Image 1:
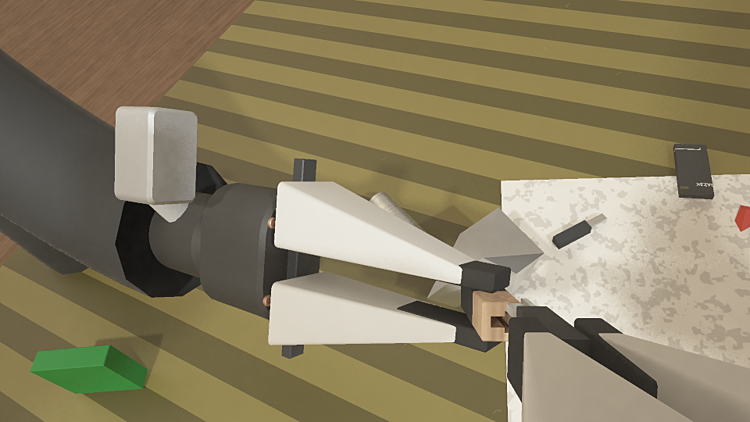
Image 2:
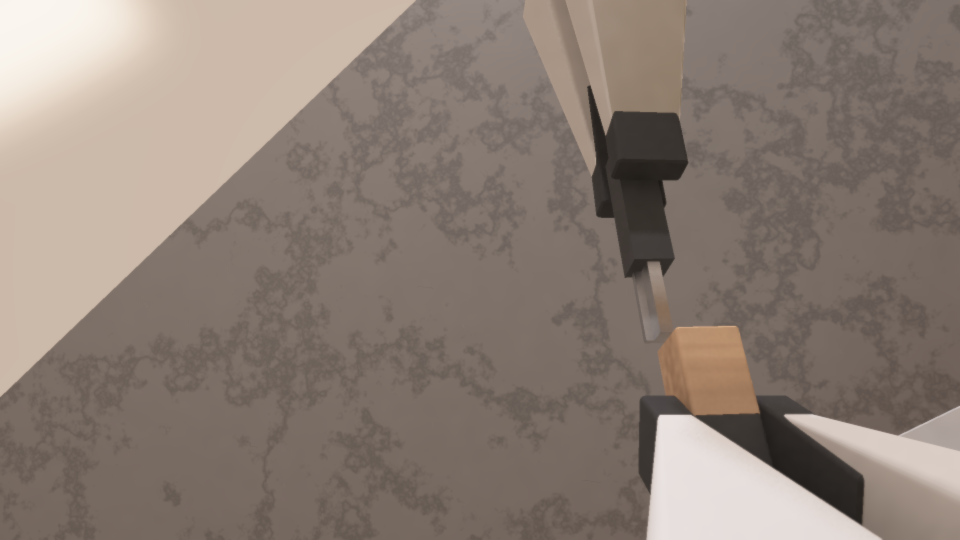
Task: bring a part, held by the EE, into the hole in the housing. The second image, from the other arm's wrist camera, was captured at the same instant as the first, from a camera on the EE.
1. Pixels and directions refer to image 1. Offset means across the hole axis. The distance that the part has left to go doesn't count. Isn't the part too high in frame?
Yes
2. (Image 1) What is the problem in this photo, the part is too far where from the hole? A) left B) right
B
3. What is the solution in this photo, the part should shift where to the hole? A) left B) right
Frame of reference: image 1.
A
